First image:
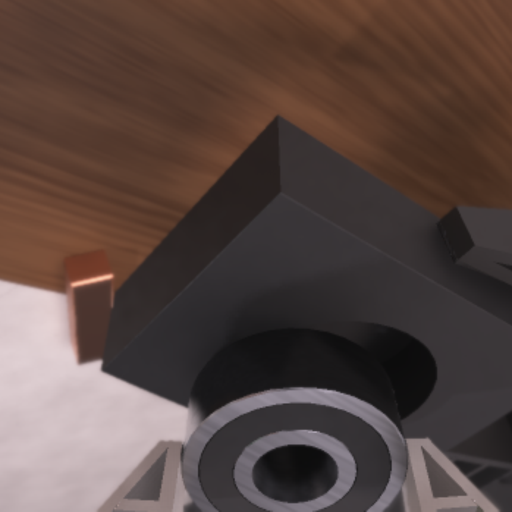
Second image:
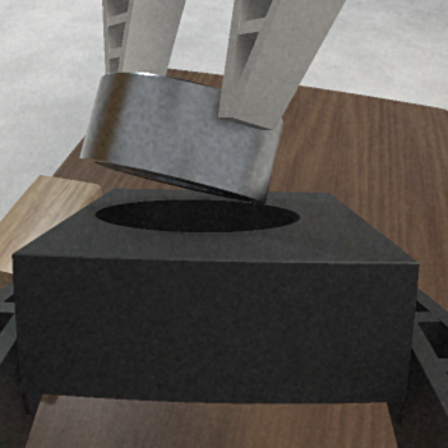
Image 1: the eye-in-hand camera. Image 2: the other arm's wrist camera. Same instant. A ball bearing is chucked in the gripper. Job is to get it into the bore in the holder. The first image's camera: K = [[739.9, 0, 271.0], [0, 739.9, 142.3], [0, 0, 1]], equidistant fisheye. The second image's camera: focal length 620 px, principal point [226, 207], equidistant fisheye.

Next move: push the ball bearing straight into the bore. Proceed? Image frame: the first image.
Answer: Not yet. Tilt the ball bearing's tail end 16° farther from the camera, pivoting on its leading end. Move the ball bearing 8.9 mm right. Then slide it straight in.
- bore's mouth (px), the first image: [335, 386]
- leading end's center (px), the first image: [292, 411]
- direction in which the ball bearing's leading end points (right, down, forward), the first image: [-0.01, -0.34, 0.94]
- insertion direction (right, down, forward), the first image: [-0.01, -0.58, 0.81]
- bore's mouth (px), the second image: [197, 213]
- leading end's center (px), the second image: [172, 181]
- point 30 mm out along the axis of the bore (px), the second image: [200, 62]
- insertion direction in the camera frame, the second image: [-0.02, 0.99, 0.15]
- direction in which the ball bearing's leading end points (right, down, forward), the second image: [-0.23, 0.97, -0.03]
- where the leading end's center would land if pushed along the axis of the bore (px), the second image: [172, 207]
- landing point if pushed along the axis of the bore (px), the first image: [291, 388]
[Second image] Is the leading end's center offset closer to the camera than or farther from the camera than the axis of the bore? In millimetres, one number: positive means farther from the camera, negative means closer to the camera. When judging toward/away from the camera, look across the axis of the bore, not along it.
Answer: +7.2
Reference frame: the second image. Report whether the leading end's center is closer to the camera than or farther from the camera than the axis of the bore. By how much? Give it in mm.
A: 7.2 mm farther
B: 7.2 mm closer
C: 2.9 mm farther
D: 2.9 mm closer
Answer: A
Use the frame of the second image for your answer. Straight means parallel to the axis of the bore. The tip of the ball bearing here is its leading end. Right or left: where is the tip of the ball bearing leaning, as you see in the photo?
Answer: left
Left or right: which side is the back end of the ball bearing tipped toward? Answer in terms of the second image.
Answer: Right
